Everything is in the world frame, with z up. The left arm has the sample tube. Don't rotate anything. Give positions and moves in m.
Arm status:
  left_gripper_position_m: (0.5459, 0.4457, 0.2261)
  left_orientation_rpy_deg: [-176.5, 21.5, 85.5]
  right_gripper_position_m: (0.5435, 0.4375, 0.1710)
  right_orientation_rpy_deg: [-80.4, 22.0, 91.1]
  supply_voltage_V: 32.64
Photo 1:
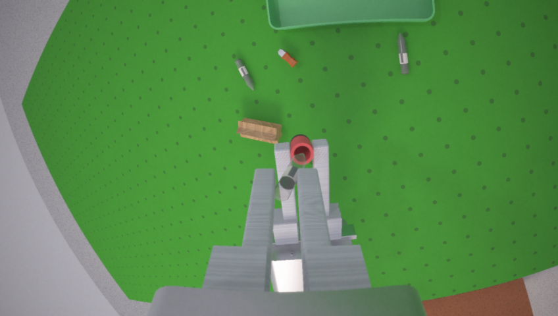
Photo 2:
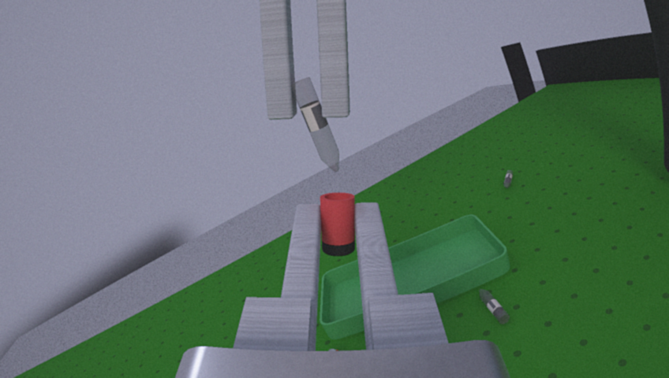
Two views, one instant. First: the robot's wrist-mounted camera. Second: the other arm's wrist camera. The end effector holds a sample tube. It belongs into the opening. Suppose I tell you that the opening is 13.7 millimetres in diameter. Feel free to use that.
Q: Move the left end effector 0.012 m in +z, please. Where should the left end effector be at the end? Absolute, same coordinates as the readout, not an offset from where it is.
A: (0.5459, 0.4457, 0.2381)
